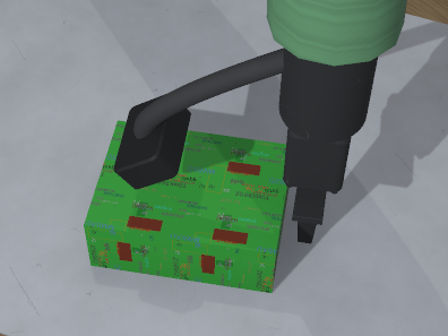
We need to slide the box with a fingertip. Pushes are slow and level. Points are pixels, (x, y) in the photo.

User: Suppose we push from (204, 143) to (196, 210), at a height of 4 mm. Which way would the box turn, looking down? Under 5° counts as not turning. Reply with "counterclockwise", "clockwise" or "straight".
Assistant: straight
